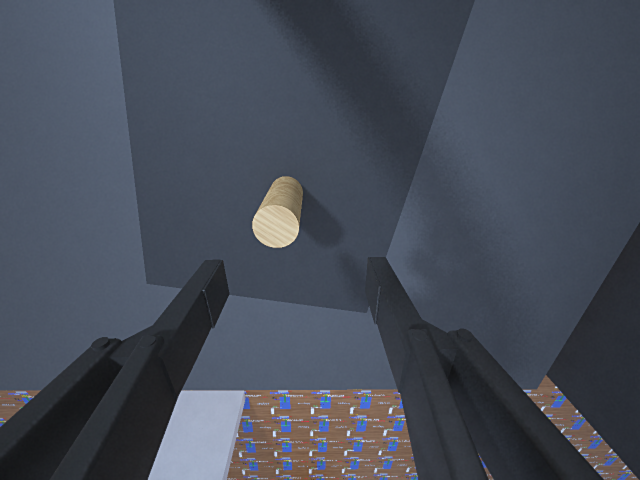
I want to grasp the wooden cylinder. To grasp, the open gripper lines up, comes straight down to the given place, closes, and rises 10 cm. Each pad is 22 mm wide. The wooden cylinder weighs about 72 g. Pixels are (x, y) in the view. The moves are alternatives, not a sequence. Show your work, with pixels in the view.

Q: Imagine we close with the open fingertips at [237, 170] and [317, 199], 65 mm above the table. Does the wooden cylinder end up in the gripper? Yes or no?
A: Way in: clear.
The fingers overlap it by 39 mm from their tips.
They only catch its edge, so the first finger pushes it aside.
Answer: No

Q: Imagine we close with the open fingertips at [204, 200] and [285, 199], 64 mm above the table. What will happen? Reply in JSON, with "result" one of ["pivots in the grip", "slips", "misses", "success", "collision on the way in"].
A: Way in: a finger hits the wooden cylinder at [281, 205].
Answer: {"result": "collision on the way in"}

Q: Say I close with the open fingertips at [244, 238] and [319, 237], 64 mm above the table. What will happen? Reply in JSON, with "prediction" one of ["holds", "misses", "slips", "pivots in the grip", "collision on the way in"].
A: Way in: clear.
The fingers overlap it by 39 mm from their tips.
They meet a corner or a slope.
That's too steep for friction to hold.
Answer: {"prediction": "slips"}
